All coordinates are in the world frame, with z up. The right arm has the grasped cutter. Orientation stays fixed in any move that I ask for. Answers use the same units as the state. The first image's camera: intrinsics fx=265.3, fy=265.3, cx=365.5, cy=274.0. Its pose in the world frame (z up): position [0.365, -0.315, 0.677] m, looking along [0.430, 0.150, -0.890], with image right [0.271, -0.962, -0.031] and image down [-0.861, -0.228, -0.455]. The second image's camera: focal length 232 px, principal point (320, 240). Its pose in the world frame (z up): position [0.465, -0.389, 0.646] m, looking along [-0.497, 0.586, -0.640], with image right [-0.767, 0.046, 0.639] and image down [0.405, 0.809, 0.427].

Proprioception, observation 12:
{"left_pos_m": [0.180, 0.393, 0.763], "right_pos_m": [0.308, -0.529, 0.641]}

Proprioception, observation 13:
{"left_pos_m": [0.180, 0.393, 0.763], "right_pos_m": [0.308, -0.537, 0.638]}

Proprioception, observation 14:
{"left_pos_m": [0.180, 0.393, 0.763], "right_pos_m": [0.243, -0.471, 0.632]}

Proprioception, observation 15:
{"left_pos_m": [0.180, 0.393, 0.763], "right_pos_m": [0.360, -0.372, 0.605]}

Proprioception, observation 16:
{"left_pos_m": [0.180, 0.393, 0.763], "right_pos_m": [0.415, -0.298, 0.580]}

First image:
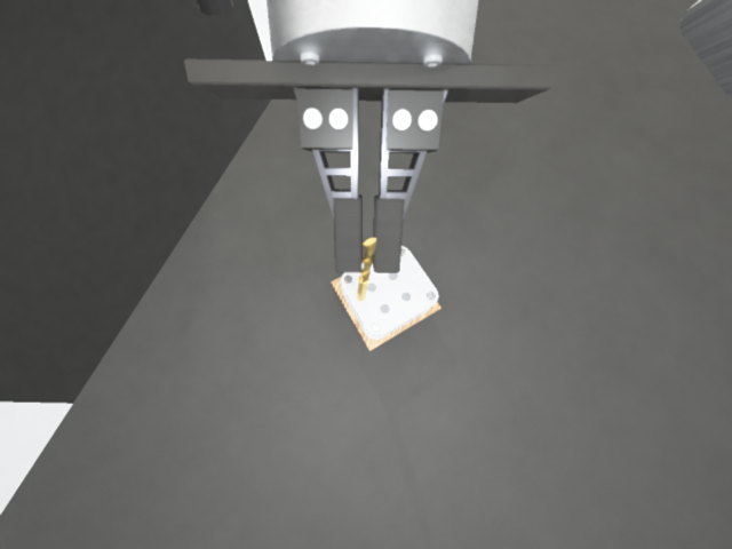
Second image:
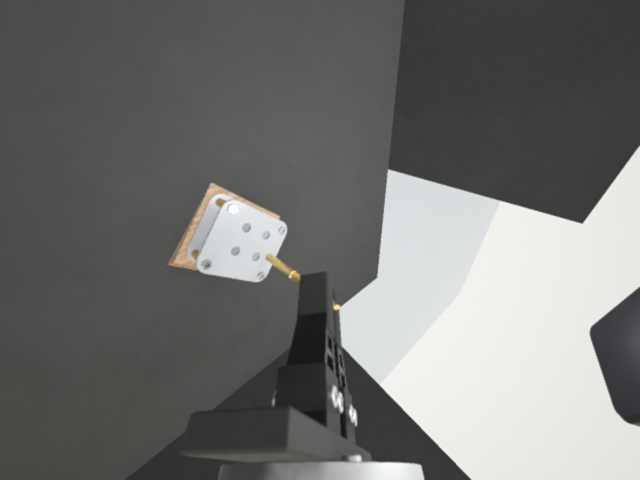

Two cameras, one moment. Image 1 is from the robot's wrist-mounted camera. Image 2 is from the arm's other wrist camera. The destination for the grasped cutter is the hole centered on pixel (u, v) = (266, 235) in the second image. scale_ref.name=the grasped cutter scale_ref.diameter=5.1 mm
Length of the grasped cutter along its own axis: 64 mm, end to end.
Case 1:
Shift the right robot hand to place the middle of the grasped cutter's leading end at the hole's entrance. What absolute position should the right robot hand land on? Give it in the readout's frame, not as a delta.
[0.413, -0.313, 0.578]
